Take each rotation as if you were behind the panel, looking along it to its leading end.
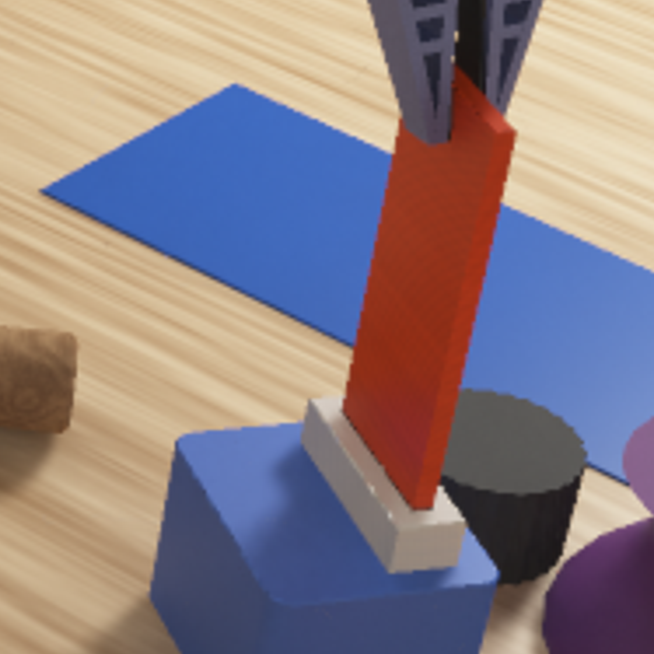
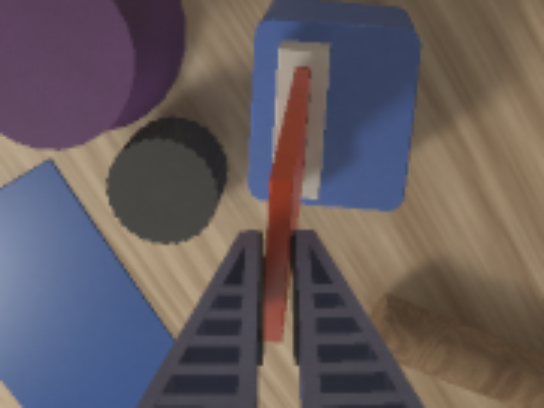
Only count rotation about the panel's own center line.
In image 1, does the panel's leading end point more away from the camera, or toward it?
Away
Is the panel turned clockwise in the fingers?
Yes
